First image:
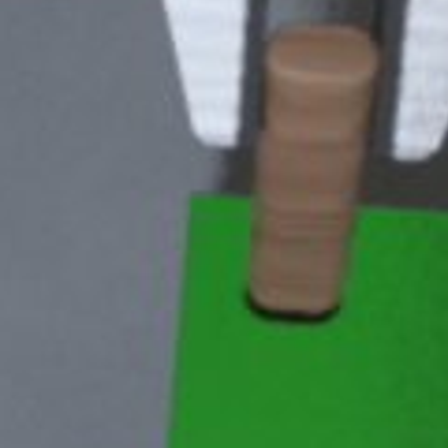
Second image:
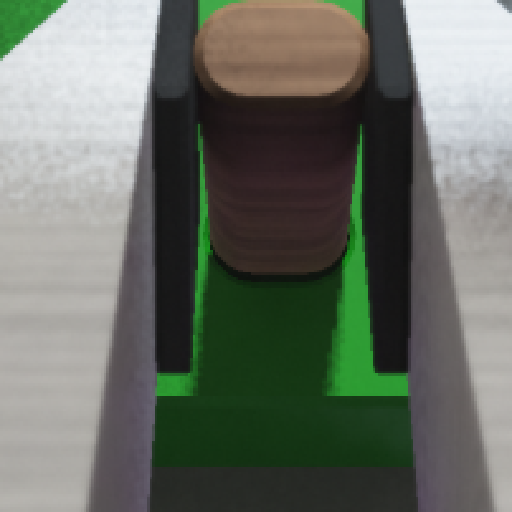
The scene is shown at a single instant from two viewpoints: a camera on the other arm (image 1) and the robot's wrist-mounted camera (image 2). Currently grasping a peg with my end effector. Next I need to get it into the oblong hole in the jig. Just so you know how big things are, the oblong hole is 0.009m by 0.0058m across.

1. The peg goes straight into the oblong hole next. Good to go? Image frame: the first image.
Yes. It's lined up and straight, so slide it straight in.

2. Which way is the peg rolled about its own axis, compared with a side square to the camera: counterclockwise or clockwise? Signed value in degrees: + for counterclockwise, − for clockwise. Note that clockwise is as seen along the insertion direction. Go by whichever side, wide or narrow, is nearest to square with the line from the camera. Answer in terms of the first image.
3
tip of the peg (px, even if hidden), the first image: (294, 285)
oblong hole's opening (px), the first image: (293, 292)
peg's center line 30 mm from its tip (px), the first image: (315, 104)
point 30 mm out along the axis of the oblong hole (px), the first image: (314, 114)
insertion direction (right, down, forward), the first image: [-0.01, 0.53, 0.85]
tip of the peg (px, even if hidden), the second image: (279, 230)
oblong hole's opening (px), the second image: (279, 235)
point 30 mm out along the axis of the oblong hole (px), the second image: (281, 102)
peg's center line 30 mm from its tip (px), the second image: (281, 95)
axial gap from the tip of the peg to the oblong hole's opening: 1 mm
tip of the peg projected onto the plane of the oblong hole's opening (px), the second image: (278, 235)
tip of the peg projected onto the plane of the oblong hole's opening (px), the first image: (293, 292)
